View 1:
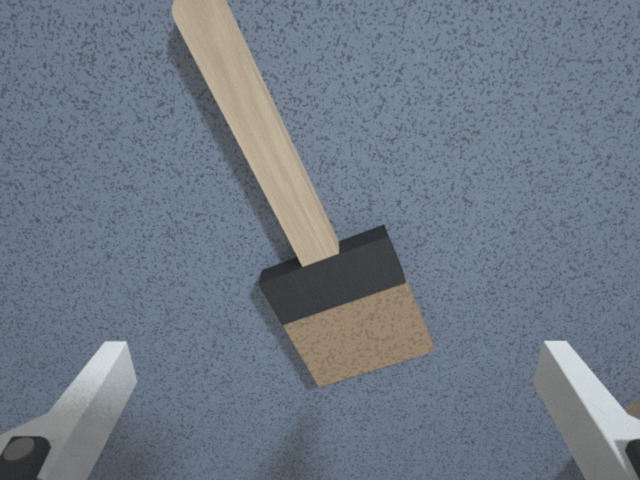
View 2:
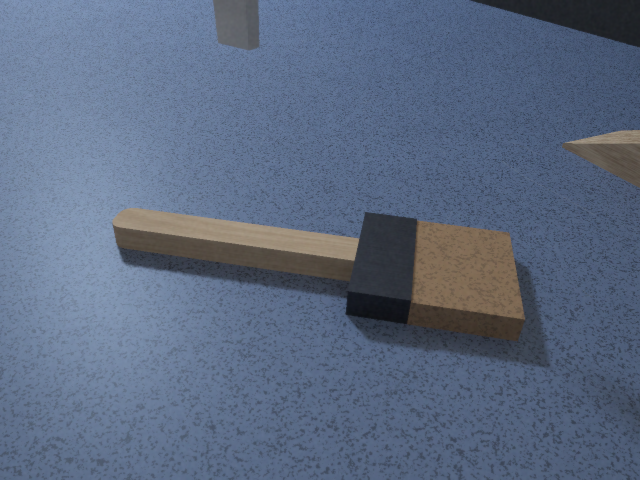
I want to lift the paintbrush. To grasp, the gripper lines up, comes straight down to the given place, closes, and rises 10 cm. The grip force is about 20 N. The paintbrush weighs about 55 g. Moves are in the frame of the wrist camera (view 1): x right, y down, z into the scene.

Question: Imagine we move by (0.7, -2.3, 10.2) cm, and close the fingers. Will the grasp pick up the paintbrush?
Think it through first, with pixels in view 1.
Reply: Open fingertips: (236, 254) and (447, 253)
Their height above the table: 0.7 cm
Way in: clear.
The fingers overlap it by 0.6 cm from their tips.
Width at the pads: 5.0 cm
Once gripped, the pads press on it about 20° from head-on.
Weight: about 55 g
Center of mass: (322, 257), 0.8 cm horizontally from the middle of where it's gripped
The pads can hold that.
Answer: Yes

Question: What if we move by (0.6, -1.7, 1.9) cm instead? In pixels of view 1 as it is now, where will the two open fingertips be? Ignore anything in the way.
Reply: (181, 284) and (527, 283)

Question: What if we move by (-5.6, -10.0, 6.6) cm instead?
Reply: (57, 59) and (309, 55)

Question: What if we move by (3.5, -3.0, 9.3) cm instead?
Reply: (295, 240) and (516, 238)

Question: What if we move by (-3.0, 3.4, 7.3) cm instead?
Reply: (131, 397) and (375, 398)

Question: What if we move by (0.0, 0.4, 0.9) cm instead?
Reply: (146, 369) and (521, 369)
